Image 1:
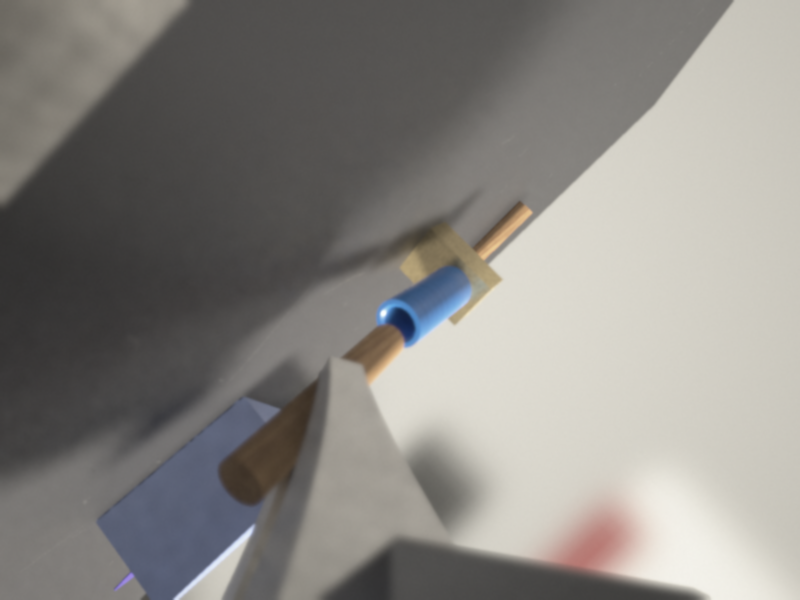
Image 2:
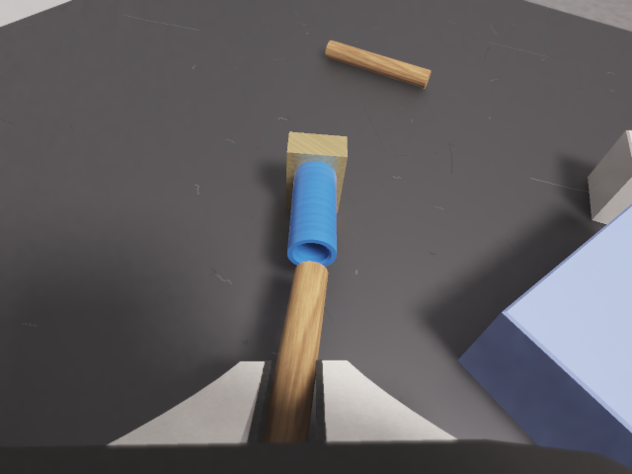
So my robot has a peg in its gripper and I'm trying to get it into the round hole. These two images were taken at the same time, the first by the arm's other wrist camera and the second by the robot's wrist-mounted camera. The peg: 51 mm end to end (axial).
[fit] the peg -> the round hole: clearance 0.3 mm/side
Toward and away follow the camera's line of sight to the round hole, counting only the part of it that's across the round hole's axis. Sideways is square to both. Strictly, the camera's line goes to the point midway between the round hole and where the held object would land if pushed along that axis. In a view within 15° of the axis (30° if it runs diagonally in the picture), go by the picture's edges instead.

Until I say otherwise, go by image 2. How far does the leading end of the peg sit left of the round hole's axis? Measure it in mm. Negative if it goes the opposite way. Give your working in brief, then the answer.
Tip at (311, 272), round hole at (311, 254)
Gap along the axis ≈ 6.7 mm
Pushed straight in, it lands at (312, 250)
Its miss has a component of 0.4 px right
Scale that way ≈ 3.83 px/mm
Offset = 0.4 / 3.83 = 0.1 mm
=> -0.1

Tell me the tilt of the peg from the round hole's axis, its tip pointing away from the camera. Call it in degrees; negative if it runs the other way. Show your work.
Tip at (311, 272)
30 mm back along its center line: (292, 389)
If it were straight, that would be at (306, 396)
The difference has a component of 4.9 px toward the camera
At about 1.61 px/mm, that's 4.9 / 1.61 = 3.0 mm
Its back end leans asin(3.0 / 30) = 6° that way, so its tip points away from the camera
=> 6

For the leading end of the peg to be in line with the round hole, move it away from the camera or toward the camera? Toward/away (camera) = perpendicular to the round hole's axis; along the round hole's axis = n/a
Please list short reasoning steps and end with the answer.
Image 2: tip at (311, 272), round hole at (311, 254)
Image 1: tip at (387, 340), round hole at (397, 324)
Let g be the gap along the axis, d the offset away from image 2's camera, and s the offset to the right in image 2
s ≈ 0.1 mm
In image 2 it looks 4.4 mm out along the axis: 0.81 g + 0.59 d = 4.4
In image 1 it looks 1.7 mm across the axis (down is positive): -0.97 d + 0.22 s = 1.7
Solving: g = 6.7 mm, d = -1.7 mm
=> Away

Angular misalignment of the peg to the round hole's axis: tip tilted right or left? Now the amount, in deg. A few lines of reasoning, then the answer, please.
Tip at (311, 272)
30 mm back along its center line: (292, 389)
If it were straight, that would be at (306, 396)
The difference has a component of 13.7 px left
At about 5.0 px/mm, that's 13.7 / 5.0 = 2.7 mm
Its back end leans asin(2.7 / 30) = 5° that way, so its tip points right
=> Right, 5 deg
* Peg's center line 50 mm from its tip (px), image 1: (243, 478)
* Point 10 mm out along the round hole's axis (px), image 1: (375, 340)
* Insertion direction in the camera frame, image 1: [0.54, -0.33, 0.77]
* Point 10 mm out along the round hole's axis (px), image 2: (310, 287)
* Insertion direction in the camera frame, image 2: [0.02, -0.78, 0.63]
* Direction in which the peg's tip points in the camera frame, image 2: [0.11, -0.70, 0.70]
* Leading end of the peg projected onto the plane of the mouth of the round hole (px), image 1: (402, 329)
